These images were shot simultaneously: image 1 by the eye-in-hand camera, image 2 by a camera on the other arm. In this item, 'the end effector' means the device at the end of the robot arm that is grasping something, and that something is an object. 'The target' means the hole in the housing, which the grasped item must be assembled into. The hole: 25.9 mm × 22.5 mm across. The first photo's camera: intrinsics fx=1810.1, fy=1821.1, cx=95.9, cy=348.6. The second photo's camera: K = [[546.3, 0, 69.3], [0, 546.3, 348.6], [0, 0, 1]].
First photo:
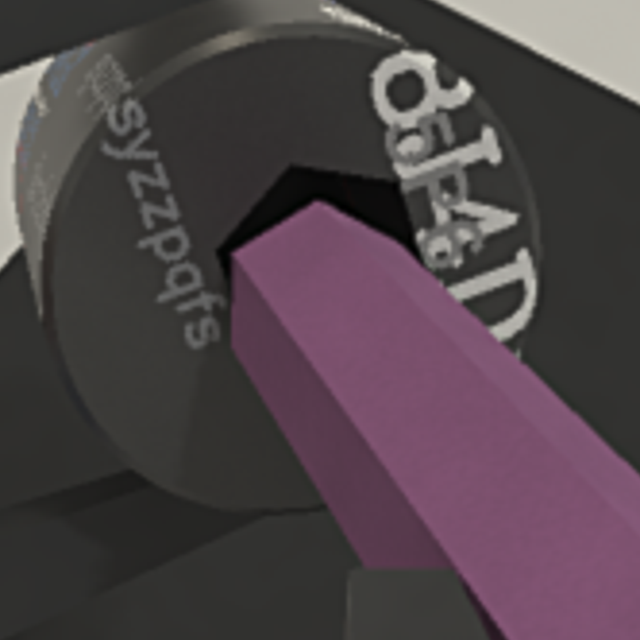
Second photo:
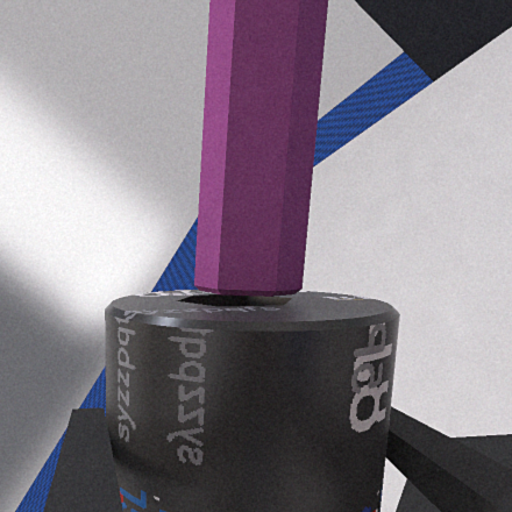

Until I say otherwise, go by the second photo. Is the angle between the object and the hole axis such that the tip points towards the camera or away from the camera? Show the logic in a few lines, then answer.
If it were straight, the object would be seen about 84° from end-on
It's seen about 86° from end-on
Its rear end leans 86 - 84 = 2° away from the camera, so its tip points towards the camera
So: Towards
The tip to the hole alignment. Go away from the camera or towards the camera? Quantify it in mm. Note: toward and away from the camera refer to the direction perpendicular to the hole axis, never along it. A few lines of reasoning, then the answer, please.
The second photo: tip at [246, 292], hole at [234, 299]
The first photo: tip at [313, 293], hole at [323, 267]
Let g be the gap along the axis, d the offset away from the second photo's camera, and s the offset to the right in the second photo
s ≈ 2.4 mm
In the second photo it looks 1.5 mm out along the axis: 0.99 g + 0.12 d = 1.5
In the first photo it looks -2.8 mm across the axis (right is positive): 0.79 d - 0.61 s = -2.8
Solving: g = 1.7 mm, d = -1.7 mm
So: 1.7 mm away
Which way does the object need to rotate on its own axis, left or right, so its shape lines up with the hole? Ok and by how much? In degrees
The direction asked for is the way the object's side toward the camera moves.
19 deg right
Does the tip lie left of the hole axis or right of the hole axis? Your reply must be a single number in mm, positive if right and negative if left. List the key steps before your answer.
Tip at [246, 292], hole at [234, 299]
Gap along the axis ≈ 1.8 mm
Pushed straight in, it lands at [245, 300]
Its miss has a component of 11.4 px right
Scale that way ≈ 4.76 px/mm
Offset = 11.4 / 4.76 = 2.4 mm
So: 2.4
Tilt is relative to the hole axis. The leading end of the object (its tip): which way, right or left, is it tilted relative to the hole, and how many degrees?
Left, 2°
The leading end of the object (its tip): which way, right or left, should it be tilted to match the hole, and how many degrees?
Right, 2°
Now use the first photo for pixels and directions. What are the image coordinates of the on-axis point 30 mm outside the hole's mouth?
[390, 347]
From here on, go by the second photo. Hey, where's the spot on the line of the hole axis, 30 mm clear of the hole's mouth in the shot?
[239, 157]
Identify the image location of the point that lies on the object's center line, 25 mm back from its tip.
[254, 172]
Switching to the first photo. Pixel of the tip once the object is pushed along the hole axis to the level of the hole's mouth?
[309, 288]
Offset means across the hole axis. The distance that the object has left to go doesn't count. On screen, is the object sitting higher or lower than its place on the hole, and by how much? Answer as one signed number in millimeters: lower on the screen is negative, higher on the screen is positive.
-2.5 mm
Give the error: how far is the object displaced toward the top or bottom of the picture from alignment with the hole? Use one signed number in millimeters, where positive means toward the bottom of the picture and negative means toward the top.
+2.5 mm
